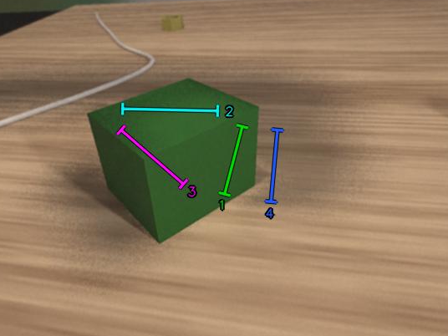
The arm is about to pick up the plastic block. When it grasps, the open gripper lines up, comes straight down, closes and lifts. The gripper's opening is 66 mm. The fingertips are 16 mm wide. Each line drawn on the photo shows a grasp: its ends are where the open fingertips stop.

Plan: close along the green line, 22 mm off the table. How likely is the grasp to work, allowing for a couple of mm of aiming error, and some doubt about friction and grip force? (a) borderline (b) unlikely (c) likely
b
